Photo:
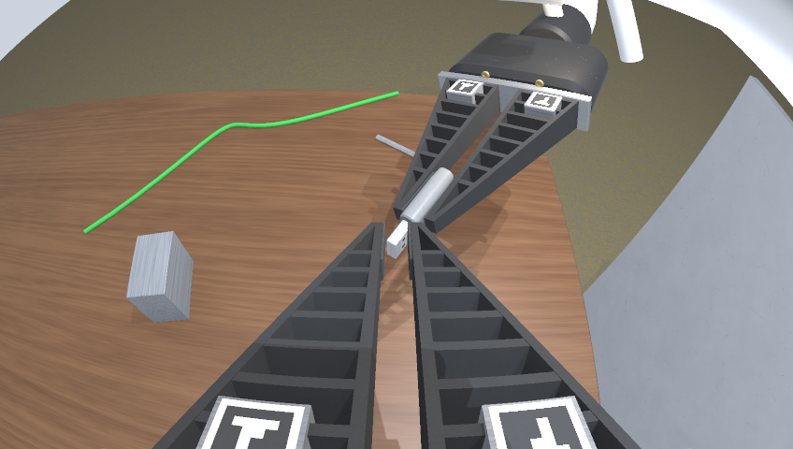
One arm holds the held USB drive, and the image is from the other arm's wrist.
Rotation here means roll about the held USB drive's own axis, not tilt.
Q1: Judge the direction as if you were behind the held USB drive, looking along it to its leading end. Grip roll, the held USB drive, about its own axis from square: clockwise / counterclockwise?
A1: counterclockwise
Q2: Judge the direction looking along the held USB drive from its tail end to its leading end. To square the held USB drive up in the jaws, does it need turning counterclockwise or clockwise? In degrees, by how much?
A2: 16.6° clockwise
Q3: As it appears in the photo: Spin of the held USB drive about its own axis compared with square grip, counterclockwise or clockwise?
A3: clockwise
